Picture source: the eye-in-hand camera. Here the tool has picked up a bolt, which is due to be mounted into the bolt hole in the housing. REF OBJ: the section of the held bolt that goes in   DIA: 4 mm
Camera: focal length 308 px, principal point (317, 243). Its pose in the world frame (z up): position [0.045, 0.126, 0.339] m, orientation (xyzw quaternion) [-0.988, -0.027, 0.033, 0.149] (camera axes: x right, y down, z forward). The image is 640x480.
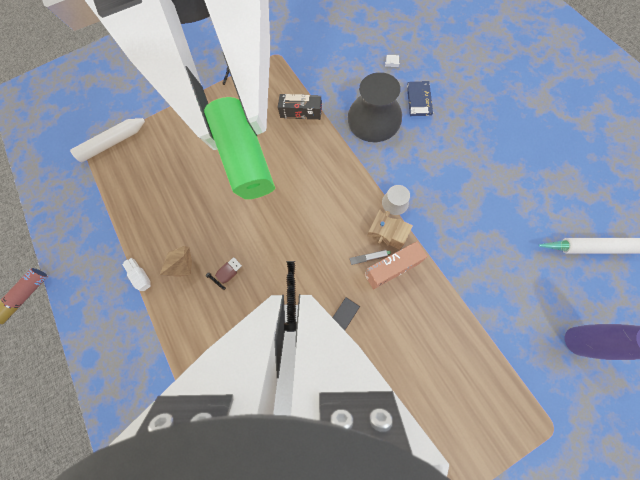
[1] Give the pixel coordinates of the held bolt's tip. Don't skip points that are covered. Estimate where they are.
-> (290, 261)
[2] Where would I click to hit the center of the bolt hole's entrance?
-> (253, 186)
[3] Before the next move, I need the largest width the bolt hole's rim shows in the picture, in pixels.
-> 14 px
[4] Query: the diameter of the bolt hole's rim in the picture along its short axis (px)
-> 4 px
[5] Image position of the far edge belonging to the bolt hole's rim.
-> (254, 187)
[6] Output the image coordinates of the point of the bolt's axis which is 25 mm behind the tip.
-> (291, 323)
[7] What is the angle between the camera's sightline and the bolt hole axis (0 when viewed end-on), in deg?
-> 74.9°
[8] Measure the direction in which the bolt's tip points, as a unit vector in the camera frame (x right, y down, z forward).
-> [-0.01, -1.00, 0.04]
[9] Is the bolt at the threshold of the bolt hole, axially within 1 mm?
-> No
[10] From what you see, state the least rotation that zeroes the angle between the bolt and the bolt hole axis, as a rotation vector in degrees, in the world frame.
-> [2, -5, 18]
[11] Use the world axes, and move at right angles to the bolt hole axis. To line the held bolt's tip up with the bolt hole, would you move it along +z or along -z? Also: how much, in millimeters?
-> +z, 3 mm
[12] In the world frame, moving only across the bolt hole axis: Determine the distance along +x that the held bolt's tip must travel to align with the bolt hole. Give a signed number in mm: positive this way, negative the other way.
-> -3
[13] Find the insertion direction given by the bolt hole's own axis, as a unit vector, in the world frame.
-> [-0.38, 0.88, 0.27]
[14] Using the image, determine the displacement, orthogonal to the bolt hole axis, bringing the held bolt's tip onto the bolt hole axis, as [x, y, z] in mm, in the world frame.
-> [-3.2, -2.2, 2.6]
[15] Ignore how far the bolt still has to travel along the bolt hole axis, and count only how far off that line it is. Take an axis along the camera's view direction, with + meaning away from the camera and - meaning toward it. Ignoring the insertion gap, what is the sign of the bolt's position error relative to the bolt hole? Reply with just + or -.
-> +
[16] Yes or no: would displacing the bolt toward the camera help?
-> Yes
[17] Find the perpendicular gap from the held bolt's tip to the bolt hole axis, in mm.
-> 5 mm
